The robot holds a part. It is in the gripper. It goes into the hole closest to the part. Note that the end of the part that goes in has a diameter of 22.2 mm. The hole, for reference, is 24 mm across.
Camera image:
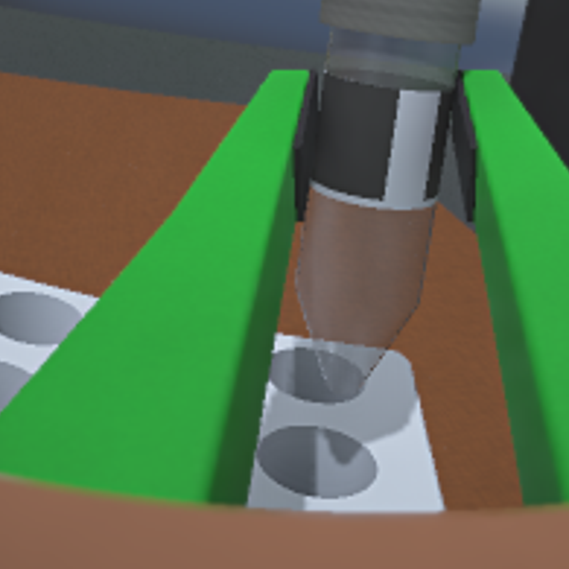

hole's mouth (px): (317, 460)
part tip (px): (342, 388)
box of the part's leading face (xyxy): [327, 381, 357, 395]
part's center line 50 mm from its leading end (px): (382, 130)
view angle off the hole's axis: 52 degrees
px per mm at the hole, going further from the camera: 2.9
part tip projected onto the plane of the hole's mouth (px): (323, 472)
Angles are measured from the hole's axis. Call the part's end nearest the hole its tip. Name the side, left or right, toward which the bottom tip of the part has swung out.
right
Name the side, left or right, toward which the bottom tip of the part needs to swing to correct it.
left
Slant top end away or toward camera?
toward
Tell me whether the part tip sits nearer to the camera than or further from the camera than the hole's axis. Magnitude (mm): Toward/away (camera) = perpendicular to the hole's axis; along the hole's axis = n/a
nearer, 3.7 mm
